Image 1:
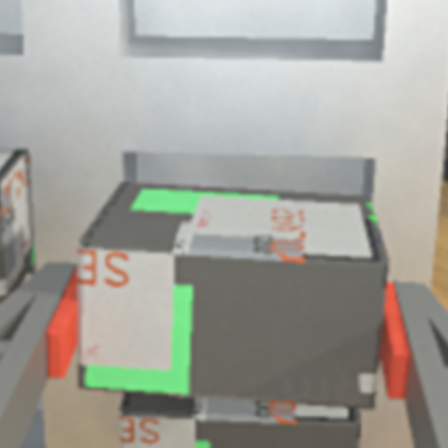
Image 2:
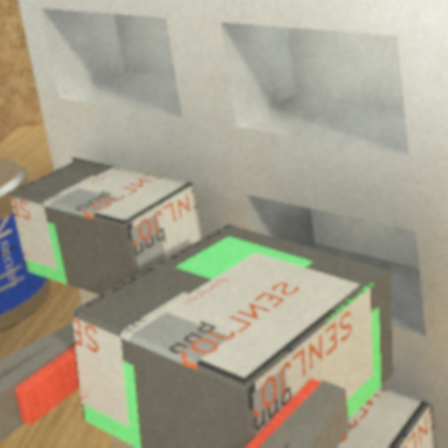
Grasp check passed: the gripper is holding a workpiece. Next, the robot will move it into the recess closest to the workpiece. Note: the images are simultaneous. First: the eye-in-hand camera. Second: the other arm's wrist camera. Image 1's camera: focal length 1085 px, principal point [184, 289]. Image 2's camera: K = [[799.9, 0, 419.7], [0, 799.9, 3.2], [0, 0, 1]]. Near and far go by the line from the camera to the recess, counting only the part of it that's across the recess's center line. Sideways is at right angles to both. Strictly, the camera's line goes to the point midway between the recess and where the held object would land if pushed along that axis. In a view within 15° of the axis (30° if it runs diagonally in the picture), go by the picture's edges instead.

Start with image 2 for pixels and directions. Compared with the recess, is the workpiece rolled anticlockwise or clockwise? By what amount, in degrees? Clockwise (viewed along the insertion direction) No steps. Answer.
Clockwise, 1°
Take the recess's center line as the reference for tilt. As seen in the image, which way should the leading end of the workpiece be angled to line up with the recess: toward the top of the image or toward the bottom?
top
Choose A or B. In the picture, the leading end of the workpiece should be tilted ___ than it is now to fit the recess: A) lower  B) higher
B
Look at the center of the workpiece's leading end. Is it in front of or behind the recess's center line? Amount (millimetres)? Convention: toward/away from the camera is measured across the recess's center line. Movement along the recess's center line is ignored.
Behind, 2.3 mm
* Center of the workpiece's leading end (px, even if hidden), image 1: [241, 249]
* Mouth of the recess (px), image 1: [246, 219]
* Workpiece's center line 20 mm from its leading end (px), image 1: [235, 285]
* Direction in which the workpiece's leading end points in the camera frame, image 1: [0.09, -0.30, 0.95]
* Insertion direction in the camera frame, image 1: [0.08, -0.39, 0.92]
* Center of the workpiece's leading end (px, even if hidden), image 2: [308, 293]
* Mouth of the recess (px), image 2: [332, 261]
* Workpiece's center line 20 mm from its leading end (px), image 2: [239, 345]
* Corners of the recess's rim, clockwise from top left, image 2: [246, 194], [416, 231], [426, 336], [260, 288]
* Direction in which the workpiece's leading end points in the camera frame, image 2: [0.51, -0.16, 0.85]
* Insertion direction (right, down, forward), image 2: [0.49, -0.25, 0.84]
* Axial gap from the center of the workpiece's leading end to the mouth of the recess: 7.8 mm
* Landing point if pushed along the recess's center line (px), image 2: [331, 272]
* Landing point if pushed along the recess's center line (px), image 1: [242, 234]
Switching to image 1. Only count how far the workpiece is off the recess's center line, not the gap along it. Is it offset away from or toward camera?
Away
